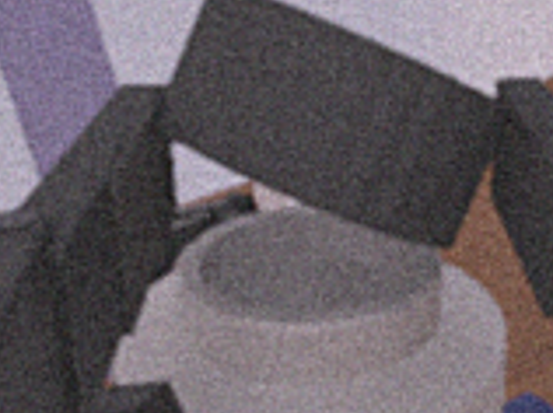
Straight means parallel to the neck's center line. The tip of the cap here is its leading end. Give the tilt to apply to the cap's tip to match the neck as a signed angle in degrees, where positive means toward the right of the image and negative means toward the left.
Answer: +25°
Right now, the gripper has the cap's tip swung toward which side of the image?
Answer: Left
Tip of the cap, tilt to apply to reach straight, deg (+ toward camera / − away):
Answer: -16°
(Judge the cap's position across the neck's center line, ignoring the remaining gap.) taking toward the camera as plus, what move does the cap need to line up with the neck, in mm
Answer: -4.1 mm
